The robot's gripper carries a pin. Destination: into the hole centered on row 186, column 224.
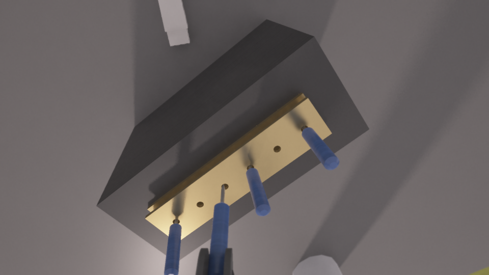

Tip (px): (223, 184)
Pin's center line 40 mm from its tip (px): (218, 256)
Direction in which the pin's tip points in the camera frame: [0.00, -0.65, 0.76]
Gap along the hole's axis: 23.8 mm
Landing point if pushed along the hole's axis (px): (220, 161)
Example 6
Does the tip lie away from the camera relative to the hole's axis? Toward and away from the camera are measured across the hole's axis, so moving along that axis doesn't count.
No
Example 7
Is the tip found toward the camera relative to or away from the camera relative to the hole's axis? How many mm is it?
Toward, 18.9 mm
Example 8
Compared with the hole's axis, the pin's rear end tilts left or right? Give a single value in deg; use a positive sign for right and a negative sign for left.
-9
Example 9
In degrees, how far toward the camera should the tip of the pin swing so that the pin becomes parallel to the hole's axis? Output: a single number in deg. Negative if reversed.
-14
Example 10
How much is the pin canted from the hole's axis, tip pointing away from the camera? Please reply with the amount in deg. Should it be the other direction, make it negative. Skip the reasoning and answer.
-14
